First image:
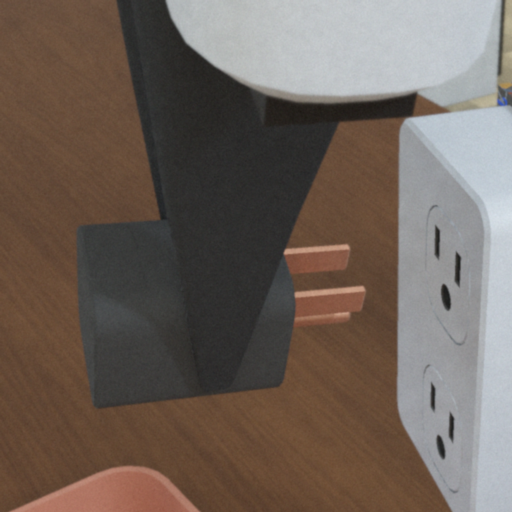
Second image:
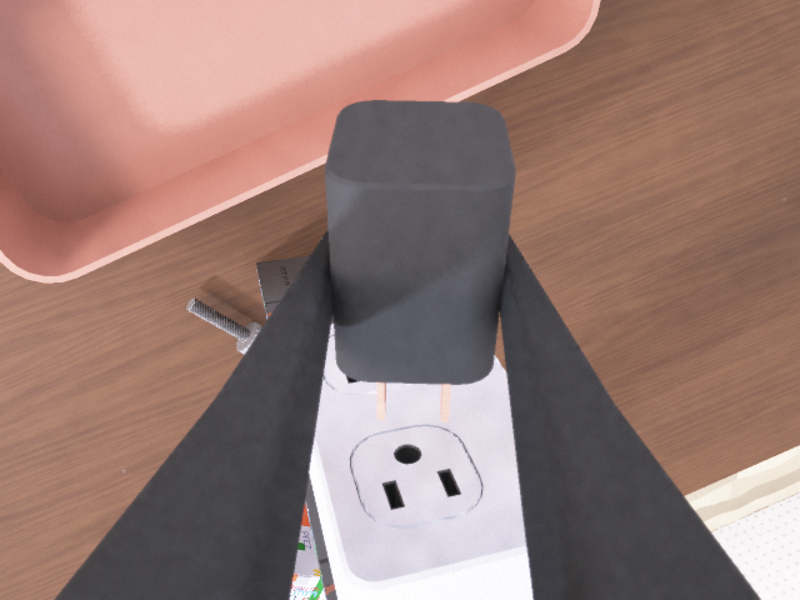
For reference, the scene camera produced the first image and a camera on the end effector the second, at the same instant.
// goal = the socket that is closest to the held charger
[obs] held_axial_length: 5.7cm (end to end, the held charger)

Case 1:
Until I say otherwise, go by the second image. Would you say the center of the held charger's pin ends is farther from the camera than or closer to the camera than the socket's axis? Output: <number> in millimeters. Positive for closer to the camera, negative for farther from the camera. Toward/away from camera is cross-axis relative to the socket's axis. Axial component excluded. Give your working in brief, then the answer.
The second image: tip at (413,392), socket at (414,472)
The first image: tip at (351,293), socket at (446,275)
Let g be the gap along the axis, d the offset away from the second image's camera, and s the offset to the right in the second image
s ≈ -0.2 mm
In the second image it looks 16.0 mm out along the axis: 0.7 g + 0.71 d = 16.0
In the first image it looks 21.4 mm out along the axis: 0.95 g + 0.24 d + 0.22 s = 21.4
Solving: g = 22.5 mm, d = 0.4 mm
Answer: -0.4
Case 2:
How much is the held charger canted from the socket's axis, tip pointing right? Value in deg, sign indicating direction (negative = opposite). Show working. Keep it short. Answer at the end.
Tip at (413,392)
50 mm back along its center line: (419,177)
If it were straight, that would be at (412,166)
The difference has a component of 7.4 px right
At about 5.89 px/mm, that's 7.4 / 5.89 = 1.3 mm
Its back end leans asin(1.3 / 50) = 1° that way, so its tip points left
Answer: -1
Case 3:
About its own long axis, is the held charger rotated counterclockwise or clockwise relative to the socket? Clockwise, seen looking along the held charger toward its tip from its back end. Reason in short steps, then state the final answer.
Across its tip, its midline runs from (379,392) to (447,393)
Matched to the socket, that would run from (380,399) to (445,386)
So it's rolled about 17° clockwise
Answer: clockwise
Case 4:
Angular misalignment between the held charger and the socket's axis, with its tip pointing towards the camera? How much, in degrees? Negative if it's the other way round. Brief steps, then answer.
Tip at (413,392)
50 mm back along its center line: (419,177)
If it were straight, that would be at (412,166)
The difference has a component of 9.9 px closer to the camera
At about 2.25 px/mm, that's 9.9 / 2.25 = 4.4 mm
Its back end leans asin(4.4 / 50) = 5° that way, so its tip points farther from the camera
Answer: -5
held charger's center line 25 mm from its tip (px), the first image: (240,303)
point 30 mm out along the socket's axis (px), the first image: (319,297)
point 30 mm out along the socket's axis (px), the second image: (414,365)
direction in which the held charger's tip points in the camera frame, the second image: [-0.01, 0.80, 0.60]
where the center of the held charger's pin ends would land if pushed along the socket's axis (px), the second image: (413,471)
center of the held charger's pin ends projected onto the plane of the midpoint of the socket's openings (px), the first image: (446,276)
